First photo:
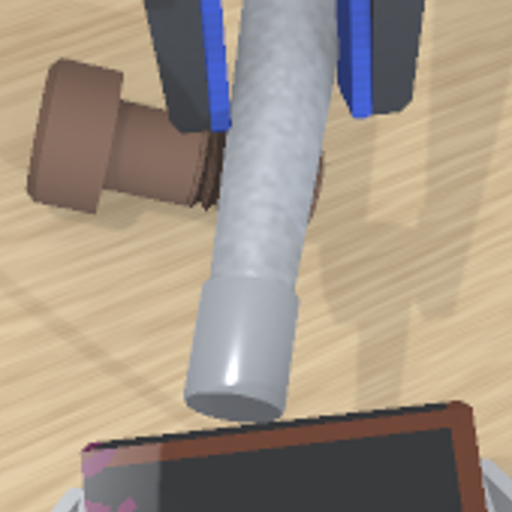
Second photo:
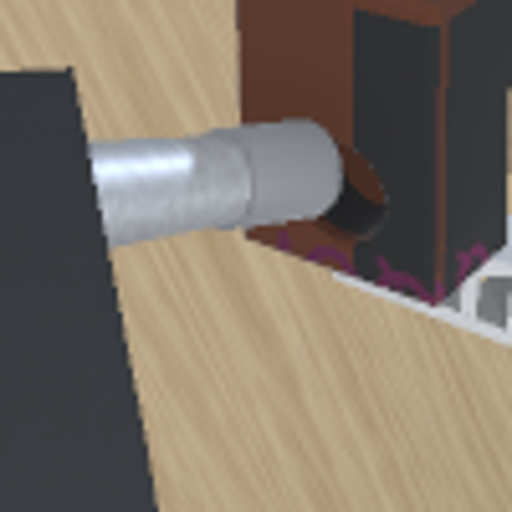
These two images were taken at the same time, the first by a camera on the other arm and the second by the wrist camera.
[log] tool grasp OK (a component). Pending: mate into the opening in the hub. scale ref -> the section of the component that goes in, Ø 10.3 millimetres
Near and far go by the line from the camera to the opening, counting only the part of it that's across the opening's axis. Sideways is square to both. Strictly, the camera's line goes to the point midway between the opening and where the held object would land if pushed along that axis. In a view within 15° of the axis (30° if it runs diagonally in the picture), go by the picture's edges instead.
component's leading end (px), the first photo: [233, 408]
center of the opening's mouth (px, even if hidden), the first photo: [199, 435]
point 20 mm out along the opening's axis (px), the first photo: [178, 235]
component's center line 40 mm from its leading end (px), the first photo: [284, 71]
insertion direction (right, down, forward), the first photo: [0.12, 0.98, -0.15]
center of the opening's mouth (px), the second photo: [335, 193]
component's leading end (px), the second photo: [308, 168]
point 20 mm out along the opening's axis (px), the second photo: [223, 276]
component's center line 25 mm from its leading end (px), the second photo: [122, 192]
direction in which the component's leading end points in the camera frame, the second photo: [0.77, -0.01, 0.64]
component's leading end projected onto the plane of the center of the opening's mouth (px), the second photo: [321, 159]
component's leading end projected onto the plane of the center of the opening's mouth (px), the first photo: [235, 432]

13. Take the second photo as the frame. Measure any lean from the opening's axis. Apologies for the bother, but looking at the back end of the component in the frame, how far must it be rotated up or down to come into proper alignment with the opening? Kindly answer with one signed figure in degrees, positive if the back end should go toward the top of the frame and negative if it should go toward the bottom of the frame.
-20°

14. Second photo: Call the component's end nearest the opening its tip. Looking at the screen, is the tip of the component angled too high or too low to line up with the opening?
Too low

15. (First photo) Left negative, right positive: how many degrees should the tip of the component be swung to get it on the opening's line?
15°

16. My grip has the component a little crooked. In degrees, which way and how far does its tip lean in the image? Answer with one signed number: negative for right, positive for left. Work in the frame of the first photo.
15°
